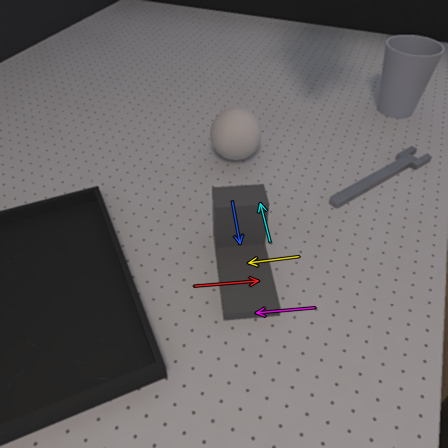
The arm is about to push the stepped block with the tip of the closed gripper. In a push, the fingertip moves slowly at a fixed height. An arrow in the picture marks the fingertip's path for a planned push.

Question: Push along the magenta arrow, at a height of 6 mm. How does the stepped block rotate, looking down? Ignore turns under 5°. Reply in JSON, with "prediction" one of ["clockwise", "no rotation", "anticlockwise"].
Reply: {"prediction": "clockwise"}

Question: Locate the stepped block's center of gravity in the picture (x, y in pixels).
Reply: (241, 238)
